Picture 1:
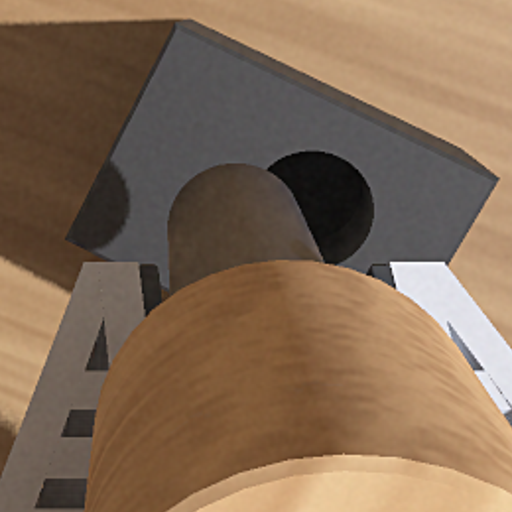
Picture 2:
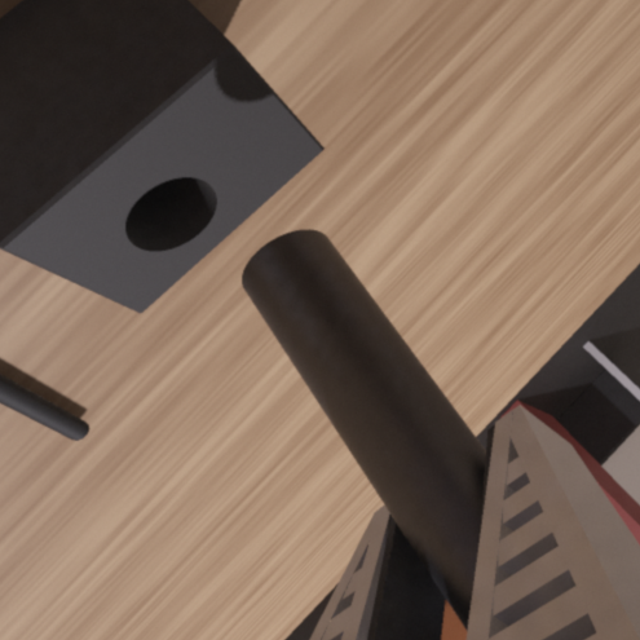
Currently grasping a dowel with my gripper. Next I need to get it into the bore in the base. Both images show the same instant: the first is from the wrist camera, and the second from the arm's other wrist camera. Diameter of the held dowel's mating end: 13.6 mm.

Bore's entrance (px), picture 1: [310, 211]
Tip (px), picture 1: [233, 227]
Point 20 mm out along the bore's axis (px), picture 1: [315, 238]
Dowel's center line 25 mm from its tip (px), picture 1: [248, 291]
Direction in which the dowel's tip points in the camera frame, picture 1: [0.18, -0.25, 0.95]
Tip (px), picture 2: [288, 264]
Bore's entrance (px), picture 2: [173, 215]
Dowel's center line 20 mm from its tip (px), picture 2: [359, 367]
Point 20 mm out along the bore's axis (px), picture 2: [243, 298]
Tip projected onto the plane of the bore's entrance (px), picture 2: [204, 172]
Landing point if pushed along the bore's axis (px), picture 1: [237, 197]
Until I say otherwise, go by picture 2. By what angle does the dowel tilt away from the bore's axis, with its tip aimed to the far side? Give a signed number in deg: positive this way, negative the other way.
1
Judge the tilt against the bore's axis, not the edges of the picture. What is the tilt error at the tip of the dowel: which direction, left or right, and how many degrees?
Right, 6°
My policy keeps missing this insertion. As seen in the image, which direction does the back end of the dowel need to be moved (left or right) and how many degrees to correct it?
Right, 6 degrees
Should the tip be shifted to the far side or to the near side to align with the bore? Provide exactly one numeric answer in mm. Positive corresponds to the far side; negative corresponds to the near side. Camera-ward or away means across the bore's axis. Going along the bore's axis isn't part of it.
3.6
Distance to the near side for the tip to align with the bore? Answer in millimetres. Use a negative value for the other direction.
-3.6
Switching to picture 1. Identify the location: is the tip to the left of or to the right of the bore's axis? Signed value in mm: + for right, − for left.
-8.4
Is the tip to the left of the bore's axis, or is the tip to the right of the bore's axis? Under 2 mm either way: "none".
Left
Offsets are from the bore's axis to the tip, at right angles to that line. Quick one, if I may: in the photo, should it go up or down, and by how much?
Down, 1.3 mm
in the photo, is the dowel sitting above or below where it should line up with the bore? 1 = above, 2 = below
1
